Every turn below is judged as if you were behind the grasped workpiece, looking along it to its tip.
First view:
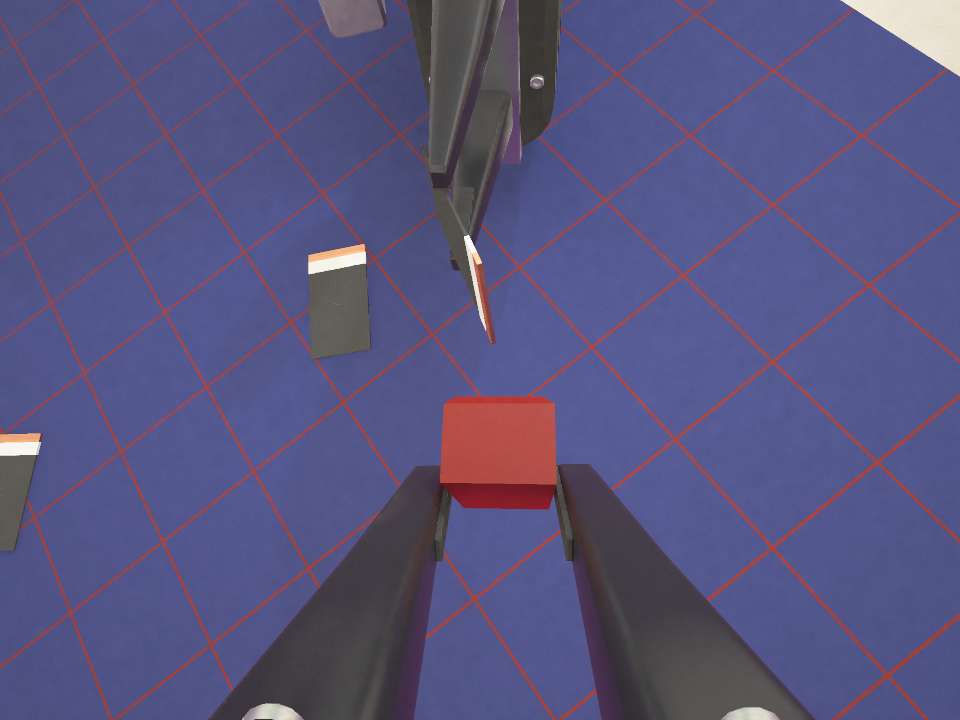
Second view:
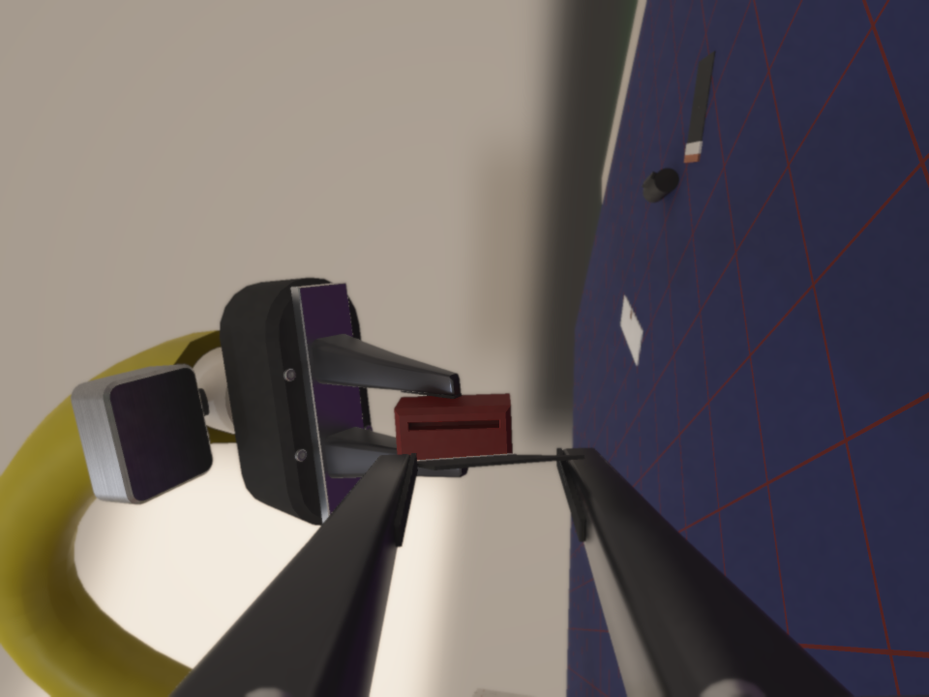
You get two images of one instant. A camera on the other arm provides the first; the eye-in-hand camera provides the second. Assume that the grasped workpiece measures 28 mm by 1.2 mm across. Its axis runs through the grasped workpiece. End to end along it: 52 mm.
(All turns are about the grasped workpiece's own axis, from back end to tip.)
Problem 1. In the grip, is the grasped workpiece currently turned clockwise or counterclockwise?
Counterclockwise
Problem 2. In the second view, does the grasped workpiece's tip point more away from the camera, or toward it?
Away
